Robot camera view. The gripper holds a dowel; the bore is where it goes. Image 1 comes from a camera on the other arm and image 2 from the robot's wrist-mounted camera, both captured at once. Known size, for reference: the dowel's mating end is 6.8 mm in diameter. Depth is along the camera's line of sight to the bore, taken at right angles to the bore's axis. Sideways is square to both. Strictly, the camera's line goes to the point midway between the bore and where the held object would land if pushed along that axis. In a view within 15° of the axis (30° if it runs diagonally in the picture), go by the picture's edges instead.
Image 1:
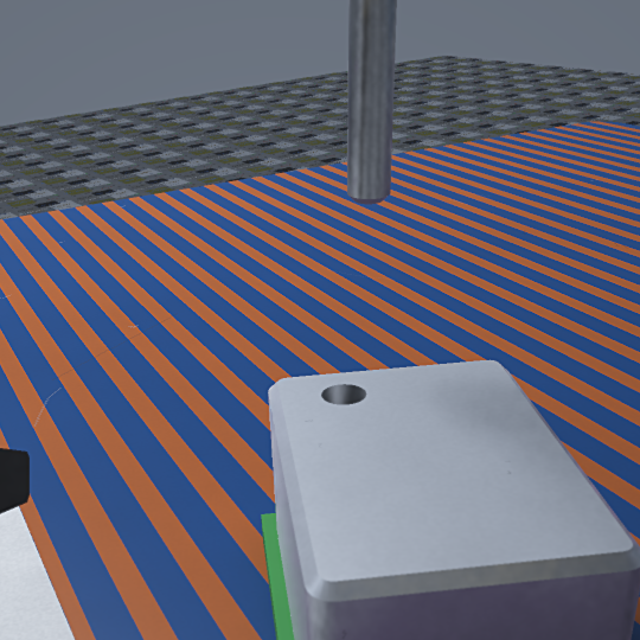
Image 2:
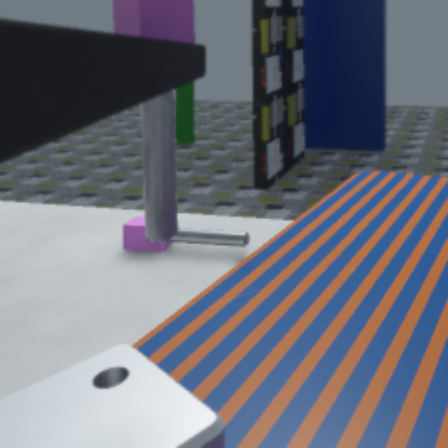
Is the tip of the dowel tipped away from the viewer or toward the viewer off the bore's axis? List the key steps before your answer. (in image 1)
If it were straight, the dowel would be seen about 75° from end-on
It's seen about 73° from end-on
Its top leans 75 - 73 = 2° toward the viewer, so its tip points away from the viewer
Answer: Away
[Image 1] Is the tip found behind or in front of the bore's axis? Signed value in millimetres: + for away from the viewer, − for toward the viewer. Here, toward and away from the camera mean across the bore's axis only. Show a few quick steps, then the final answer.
Image 1: tip at [368, 200], bore at [343, 394]
Image 2: tip at [162, 237], bore at [111, 377]
Let g be the gap along the axis, d the offset away from image 1's camera, and s the offset to the right in image 1
s ≈ 4.3 mm
In image 1 it looks 30.4 mm out along the axis: 0.89 g + 0.46 d - 0.01 s = 30.4
In image 2 it looks 10.7 mm across the axis (right is positive): 0.97 d + 0.25 s = 10.7
Solving: g = 29.1 mm, d = 9.9 mm
Answer: 9.9
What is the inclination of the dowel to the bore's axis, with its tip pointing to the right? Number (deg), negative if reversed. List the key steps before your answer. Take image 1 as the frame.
Tip at [368, 200]
20 mm back along its center line: [371, 64]
If it were straight, that would be at [368, 63]
The difference has a component of 3.3 px to the right
At about 6.89 px/mm, that's 3.3 / 6.89 = 0.5 mm
Its top leans asin(0.5 / 20) = 1° that way, so its tip points to the left
Answer: -1
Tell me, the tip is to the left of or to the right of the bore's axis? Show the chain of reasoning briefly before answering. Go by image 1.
Tip at [368, 200], bore at [343, 394]
Gap along the axis ≈ 29.1 mm
Pushed straight in, it lands at [369, 367]
Its miss has a component of 25.5 px to the right
Scale that way ≈ 5.97 px/mm
Offset = 25.5 / 5.97 = 4.3 mm
Answer: Right
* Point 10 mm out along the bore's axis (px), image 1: [342, 338]
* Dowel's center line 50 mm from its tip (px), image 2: [153, 9]
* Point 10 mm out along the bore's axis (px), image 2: [110, 331]
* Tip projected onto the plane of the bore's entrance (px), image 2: [164, 367]
